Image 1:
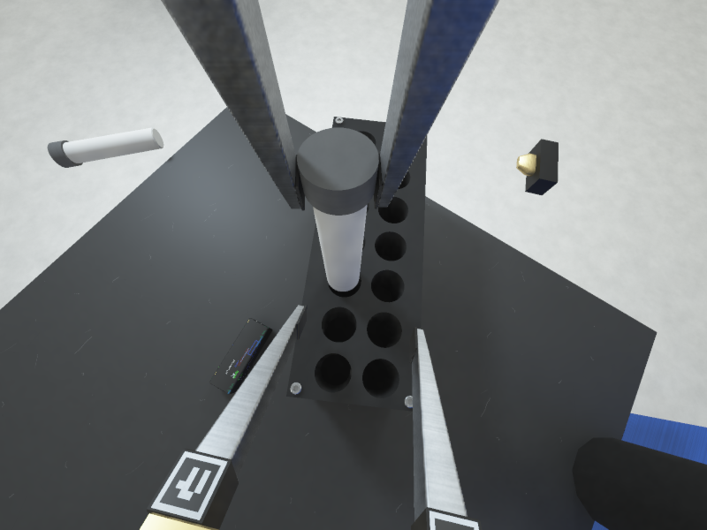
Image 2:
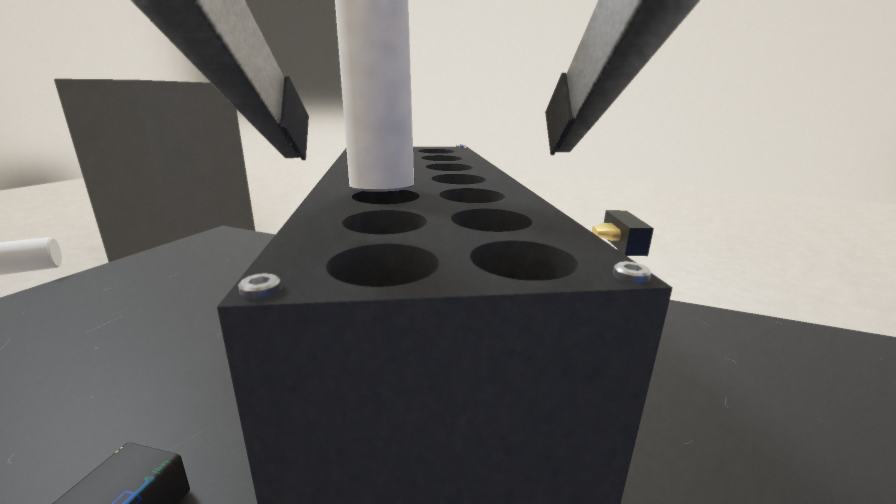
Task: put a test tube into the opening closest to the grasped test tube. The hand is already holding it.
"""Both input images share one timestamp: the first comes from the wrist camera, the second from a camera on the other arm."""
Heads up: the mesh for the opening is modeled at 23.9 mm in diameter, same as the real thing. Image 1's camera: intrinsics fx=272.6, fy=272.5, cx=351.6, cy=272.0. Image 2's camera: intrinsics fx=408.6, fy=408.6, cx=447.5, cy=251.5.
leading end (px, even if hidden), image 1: (343, 276)
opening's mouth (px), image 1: (344, 280)
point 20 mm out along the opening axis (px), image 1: (344, 272)
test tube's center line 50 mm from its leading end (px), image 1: (341, 242)
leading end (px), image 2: (382, 187)
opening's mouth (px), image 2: (386, 195)
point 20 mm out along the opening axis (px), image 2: (384, 137)
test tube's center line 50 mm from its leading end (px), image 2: (373, 31)
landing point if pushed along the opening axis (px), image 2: (382, 194)
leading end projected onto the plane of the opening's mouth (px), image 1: (343, 277)

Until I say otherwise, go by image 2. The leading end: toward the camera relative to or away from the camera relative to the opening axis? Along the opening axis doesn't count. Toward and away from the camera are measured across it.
away

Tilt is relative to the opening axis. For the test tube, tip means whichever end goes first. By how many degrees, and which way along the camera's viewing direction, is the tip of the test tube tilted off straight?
5° toward the camera
